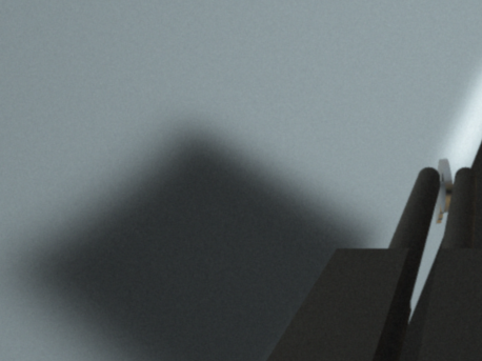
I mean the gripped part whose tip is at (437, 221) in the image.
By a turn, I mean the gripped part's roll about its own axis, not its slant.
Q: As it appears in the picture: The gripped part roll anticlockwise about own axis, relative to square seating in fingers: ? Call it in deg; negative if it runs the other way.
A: +12
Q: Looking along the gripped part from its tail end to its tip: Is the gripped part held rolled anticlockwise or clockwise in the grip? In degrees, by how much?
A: 12° anticlockwise
